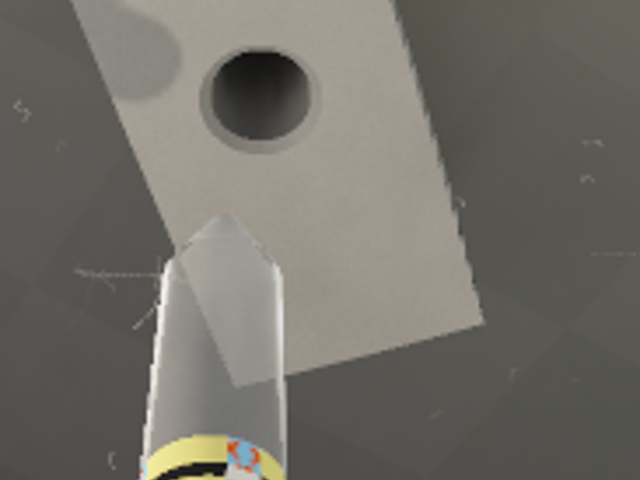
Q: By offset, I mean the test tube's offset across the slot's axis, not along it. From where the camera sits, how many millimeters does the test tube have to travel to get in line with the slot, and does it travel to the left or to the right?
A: 5 mm, to the right
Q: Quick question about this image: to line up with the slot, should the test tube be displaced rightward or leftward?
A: It should be displaced rightward.
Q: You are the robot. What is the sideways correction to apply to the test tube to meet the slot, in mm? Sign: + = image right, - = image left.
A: +5 mm
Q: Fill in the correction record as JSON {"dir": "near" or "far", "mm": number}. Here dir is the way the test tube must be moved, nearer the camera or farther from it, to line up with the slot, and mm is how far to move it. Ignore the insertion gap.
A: {"dir": "near", "mm": 1}
